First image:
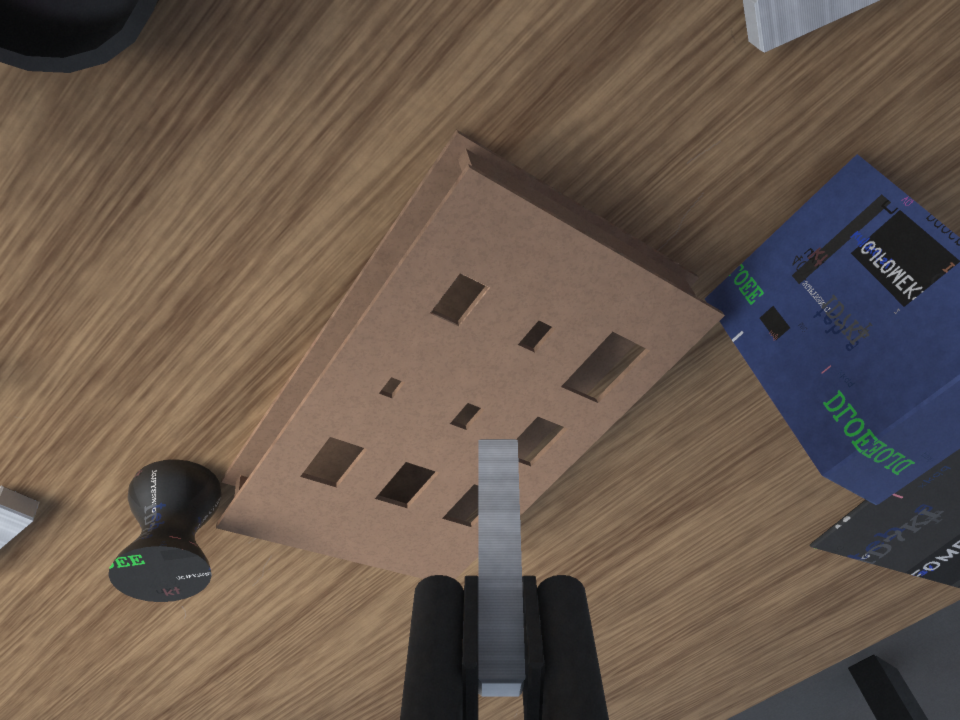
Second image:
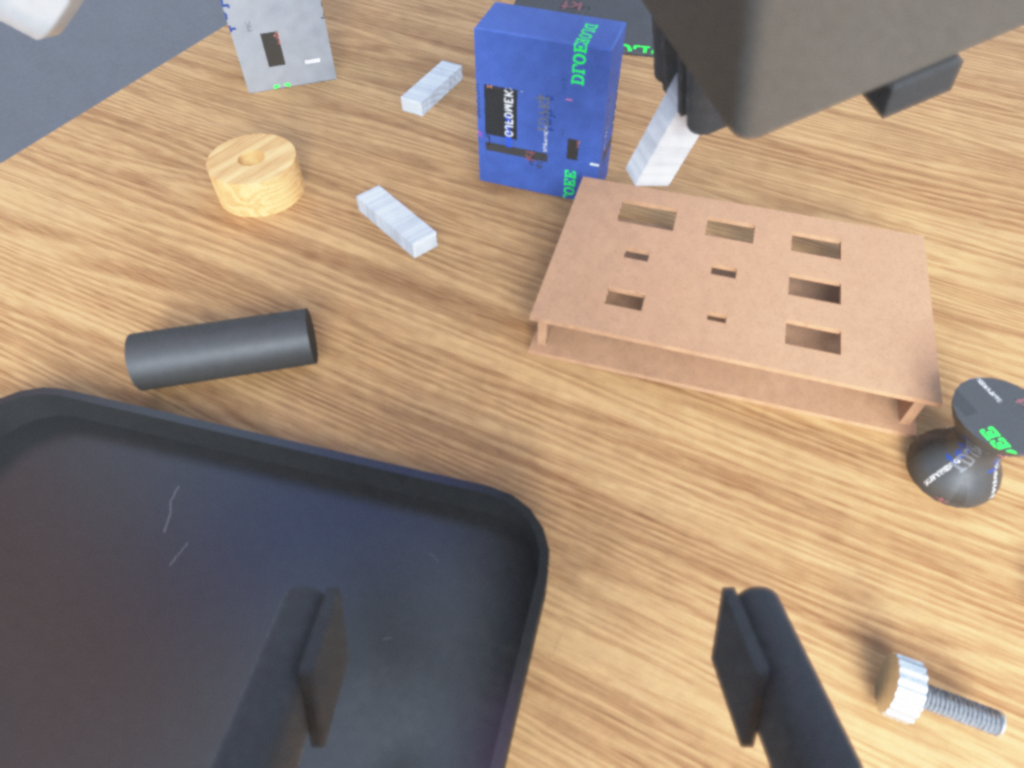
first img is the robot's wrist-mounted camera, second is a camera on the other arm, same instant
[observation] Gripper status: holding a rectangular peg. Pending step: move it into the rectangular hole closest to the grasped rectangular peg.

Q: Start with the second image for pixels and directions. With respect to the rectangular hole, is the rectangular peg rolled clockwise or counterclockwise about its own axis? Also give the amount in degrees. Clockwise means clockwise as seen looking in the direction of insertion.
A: Counterclockwise, 36°

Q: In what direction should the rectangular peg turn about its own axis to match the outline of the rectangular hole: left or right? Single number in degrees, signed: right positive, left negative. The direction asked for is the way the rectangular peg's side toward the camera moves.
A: -36

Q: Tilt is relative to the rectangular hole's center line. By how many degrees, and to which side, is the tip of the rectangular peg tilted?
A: 17° to the left

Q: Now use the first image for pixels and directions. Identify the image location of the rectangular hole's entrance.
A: (459, 300)

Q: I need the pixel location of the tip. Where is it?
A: (497, 452)

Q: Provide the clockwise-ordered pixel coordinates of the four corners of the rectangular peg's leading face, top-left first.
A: (481, 438), (514, 438), (512, 464), (481, 464)

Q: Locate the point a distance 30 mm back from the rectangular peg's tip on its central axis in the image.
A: (500, 626)

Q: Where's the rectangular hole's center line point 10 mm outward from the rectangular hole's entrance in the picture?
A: (466, 328)

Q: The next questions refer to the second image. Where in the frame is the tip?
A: (646, 178)

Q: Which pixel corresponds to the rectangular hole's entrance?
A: (624, 298)

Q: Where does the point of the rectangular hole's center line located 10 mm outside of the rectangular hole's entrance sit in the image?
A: (629, 275)

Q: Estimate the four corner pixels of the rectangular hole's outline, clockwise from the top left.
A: (609, 287), (645, 294), (641, 310), (604, 303)

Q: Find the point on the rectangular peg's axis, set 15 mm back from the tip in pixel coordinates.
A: (672, 133)

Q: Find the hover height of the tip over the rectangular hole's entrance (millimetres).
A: 45.7 mm

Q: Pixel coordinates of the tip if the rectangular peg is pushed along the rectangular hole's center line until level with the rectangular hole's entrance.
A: (624, 298)

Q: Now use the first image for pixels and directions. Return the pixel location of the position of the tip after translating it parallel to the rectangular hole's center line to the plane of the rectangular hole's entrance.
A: (460, 300)

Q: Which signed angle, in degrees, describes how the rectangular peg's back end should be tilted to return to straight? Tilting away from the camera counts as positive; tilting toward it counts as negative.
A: -13°
